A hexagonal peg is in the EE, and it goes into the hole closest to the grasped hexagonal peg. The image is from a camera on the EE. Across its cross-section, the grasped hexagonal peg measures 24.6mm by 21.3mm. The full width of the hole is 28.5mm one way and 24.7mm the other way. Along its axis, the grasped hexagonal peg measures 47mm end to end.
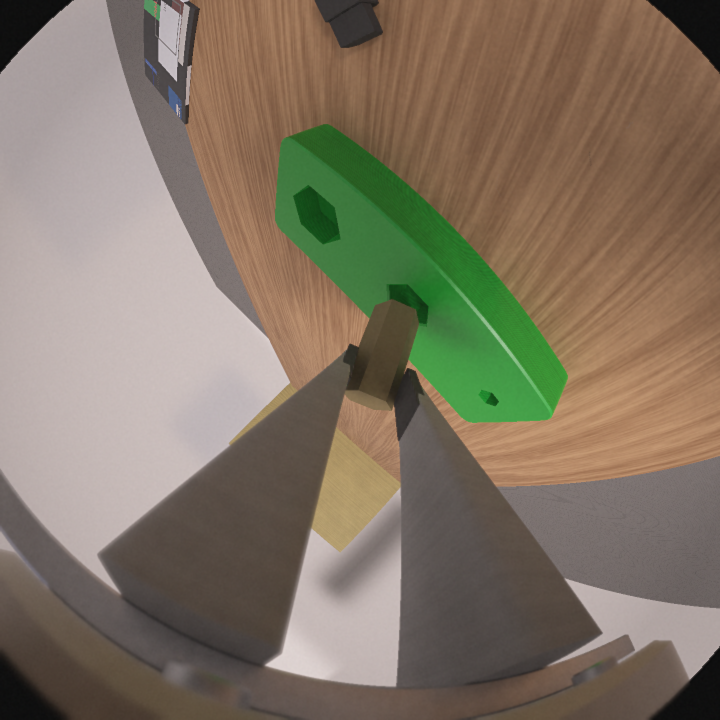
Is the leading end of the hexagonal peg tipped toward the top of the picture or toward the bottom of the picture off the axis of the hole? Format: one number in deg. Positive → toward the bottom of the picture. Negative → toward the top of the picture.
-22

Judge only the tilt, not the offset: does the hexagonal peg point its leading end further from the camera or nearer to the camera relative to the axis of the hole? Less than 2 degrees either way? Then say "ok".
Further

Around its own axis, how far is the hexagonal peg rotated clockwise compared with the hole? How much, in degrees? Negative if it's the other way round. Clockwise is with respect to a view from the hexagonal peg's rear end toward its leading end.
-9
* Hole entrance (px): (406, 305)
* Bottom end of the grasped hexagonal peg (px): (397, 314)
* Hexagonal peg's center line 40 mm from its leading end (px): (372, 385)
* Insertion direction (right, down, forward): [0.66, -0.67, 0.33]
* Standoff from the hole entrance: 8.2 mm
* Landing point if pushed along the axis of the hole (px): (406, 305)
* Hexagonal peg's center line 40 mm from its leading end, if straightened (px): (343, 368)
